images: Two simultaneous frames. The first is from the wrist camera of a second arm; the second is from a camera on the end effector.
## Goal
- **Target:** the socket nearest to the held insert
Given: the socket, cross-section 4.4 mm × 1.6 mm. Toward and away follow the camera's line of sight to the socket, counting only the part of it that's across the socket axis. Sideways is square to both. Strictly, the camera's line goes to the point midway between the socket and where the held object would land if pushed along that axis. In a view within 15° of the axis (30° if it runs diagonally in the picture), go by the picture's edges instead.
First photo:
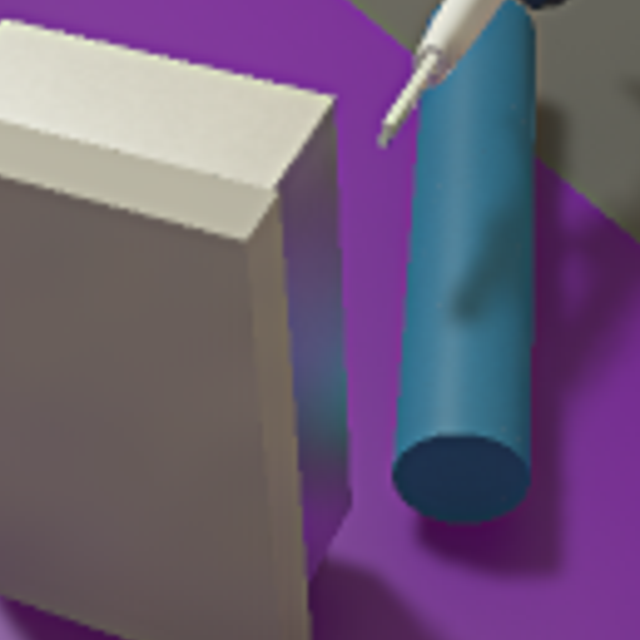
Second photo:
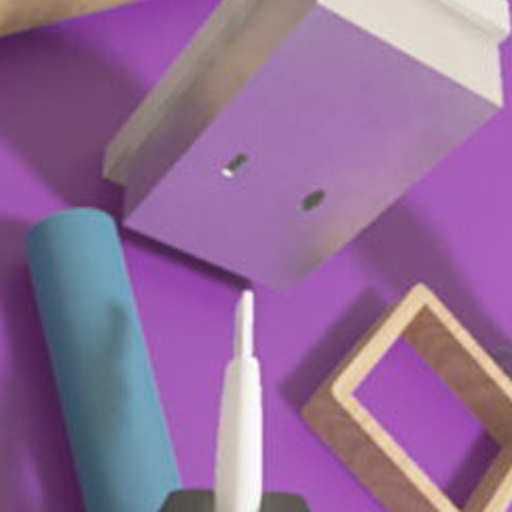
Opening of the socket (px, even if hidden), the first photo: (273,338)
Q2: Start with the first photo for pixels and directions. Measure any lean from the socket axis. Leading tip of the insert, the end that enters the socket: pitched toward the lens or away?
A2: Away
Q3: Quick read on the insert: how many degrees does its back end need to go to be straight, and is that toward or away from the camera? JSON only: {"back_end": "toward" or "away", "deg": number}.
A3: {"back_end": "away", "deg": 3}
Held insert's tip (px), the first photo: (385,135)
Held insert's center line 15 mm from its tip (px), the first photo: (443,47)
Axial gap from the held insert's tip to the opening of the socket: 27 mm
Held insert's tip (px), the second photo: (244,299)
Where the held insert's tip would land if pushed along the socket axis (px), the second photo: (249,148)
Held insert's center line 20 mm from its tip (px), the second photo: (239,421)
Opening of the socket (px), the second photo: (235,164)
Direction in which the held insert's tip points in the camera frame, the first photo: [-0.45, 0.70, -0.55]
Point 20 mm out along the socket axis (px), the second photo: (231,273)
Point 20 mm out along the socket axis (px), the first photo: (356,207)
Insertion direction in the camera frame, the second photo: [0.03, -0.90, 0.43]
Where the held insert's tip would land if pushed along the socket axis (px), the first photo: (273,308)
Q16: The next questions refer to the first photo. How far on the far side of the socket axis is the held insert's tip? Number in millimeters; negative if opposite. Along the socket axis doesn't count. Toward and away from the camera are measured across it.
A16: -4
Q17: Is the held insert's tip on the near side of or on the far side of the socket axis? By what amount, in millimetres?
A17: 4 mm to the near side
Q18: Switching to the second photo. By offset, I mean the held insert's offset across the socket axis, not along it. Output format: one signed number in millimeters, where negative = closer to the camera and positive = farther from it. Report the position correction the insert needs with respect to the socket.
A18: 3
